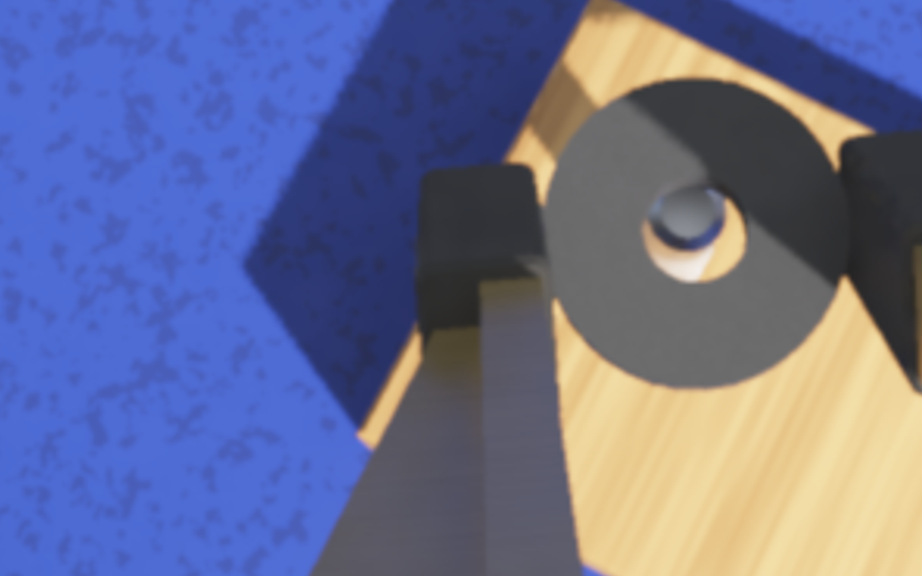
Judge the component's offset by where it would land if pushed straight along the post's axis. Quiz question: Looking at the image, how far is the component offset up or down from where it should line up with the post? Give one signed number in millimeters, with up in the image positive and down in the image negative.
-2 mm
